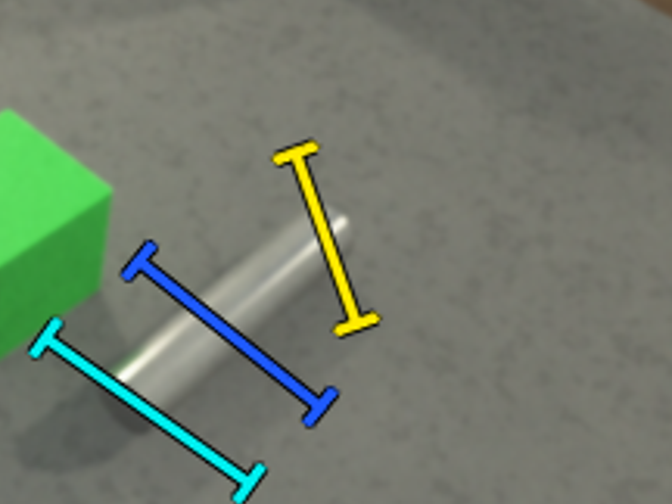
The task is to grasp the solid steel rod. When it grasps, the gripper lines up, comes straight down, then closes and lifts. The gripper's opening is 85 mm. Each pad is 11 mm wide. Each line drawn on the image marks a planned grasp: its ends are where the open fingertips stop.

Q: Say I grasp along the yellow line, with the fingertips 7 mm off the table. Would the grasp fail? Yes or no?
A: Yes
